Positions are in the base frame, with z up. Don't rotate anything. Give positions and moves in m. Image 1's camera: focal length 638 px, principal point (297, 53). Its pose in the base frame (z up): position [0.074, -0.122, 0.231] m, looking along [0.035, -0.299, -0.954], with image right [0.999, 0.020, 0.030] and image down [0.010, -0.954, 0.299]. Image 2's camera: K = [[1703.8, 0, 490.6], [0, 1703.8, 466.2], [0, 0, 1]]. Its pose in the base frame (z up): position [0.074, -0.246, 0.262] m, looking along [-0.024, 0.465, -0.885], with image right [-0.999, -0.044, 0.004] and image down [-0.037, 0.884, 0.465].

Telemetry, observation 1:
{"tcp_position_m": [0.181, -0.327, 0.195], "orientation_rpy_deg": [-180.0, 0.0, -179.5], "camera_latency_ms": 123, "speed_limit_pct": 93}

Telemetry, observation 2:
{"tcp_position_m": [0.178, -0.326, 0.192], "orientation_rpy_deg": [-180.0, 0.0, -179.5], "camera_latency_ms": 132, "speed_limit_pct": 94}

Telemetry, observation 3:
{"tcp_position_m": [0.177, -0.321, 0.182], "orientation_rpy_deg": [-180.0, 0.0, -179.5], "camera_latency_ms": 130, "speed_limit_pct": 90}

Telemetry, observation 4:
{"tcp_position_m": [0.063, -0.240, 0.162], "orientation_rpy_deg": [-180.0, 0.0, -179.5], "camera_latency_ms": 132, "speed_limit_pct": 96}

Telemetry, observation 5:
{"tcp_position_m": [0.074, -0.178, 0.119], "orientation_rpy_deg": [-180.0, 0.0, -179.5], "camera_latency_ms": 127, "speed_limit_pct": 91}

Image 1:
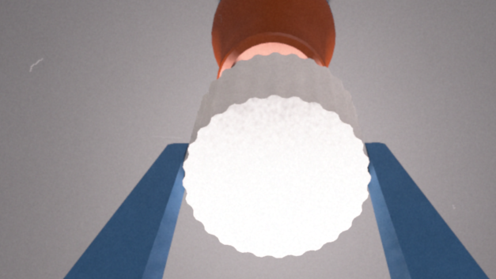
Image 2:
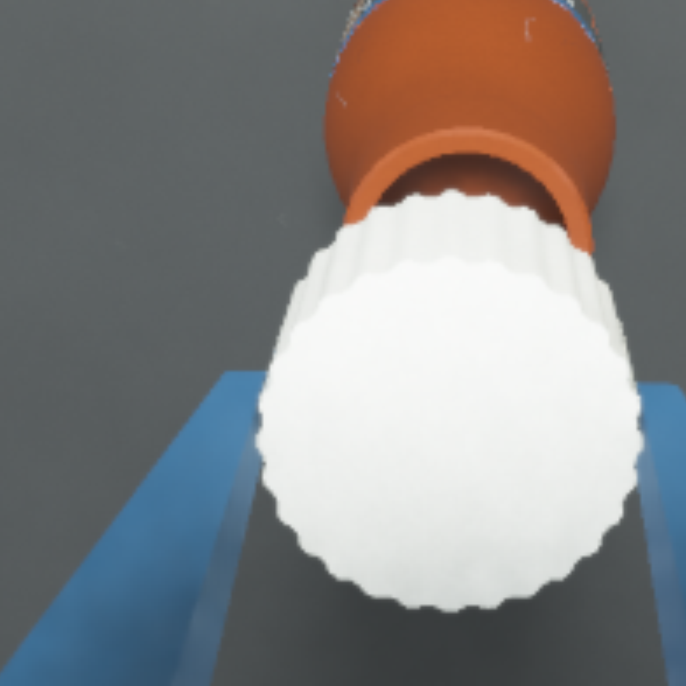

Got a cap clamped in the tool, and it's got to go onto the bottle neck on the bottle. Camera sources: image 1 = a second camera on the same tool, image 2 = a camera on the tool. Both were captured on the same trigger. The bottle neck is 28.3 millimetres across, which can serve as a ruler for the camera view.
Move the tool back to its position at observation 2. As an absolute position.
[0.178, -0.326, 0.192]
